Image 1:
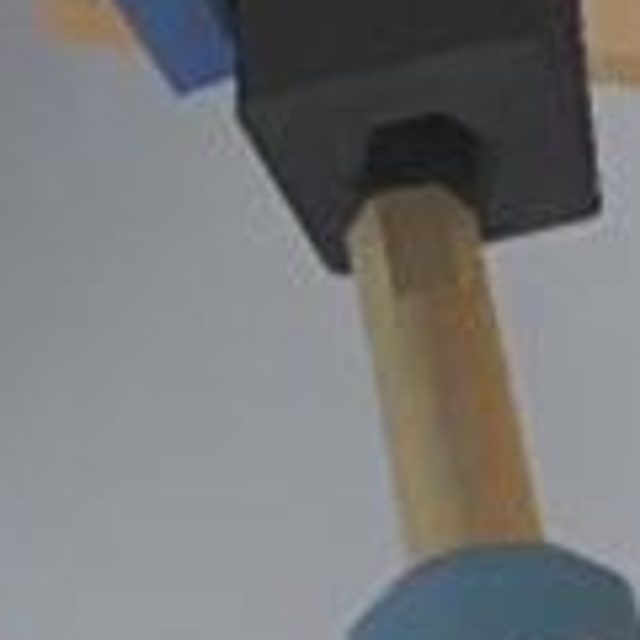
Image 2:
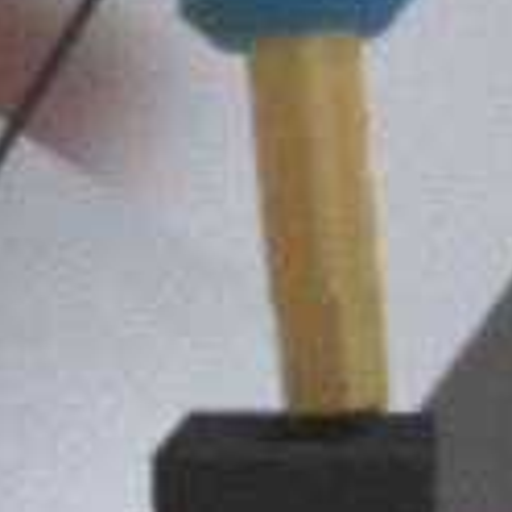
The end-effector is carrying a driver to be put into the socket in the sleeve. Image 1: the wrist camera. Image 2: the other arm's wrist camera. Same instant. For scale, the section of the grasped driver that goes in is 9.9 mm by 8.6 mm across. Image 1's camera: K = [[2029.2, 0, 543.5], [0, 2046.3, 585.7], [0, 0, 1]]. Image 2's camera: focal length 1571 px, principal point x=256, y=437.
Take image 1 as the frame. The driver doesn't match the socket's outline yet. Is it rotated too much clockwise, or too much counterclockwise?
It's rotated too much clockwise.
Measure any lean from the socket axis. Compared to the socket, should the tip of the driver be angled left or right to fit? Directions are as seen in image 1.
Right.
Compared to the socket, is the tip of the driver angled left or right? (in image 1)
Left.
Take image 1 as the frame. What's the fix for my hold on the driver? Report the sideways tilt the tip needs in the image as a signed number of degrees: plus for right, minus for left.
7.0°
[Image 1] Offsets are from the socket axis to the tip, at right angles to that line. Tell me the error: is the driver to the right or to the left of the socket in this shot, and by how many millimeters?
To the left, 1.5 millimeters
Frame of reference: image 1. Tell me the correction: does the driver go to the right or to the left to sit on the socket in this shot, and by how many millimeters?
To the right, 1.5 millimeters
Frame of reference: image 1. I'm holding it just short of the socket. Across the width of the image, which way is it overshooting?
To the left.
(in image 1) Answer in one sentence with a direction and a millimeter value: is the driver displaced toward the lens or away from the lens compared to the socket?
It is displaced 4.7 mm away from the lens.
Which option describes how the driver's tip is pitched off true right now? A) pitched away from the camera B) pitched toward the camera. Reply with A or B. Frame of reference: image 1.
B
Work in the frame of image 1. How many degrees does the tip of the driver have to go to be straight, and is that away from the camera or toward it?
3.0°, away from the camera
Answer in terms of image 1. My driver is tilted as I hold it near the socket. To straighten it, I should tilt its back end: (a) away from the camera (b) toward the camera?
b
